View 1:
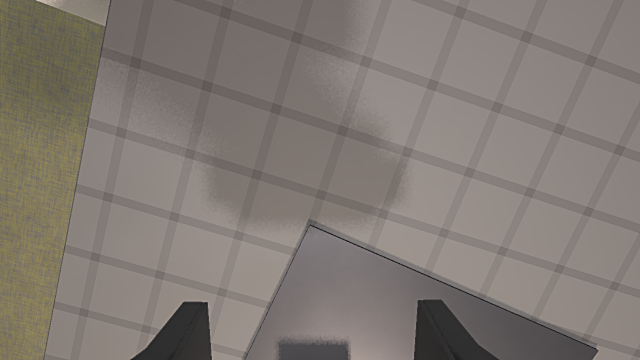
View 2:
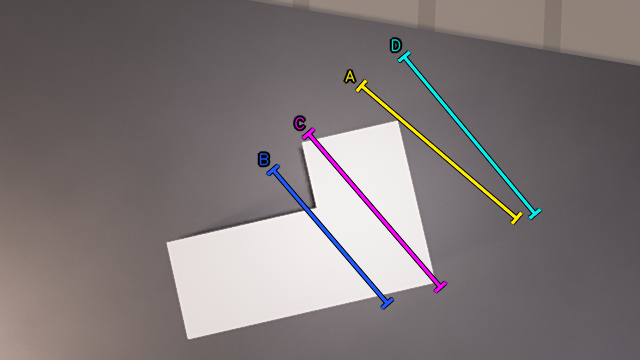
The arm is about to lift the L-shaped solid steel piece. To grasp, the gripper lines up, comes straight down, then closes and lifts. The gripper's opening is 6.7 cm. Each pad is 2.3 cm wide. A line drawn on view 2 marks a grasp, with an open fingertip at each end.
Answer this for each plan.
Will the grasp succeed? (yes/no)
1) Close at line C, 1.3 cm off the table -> yes
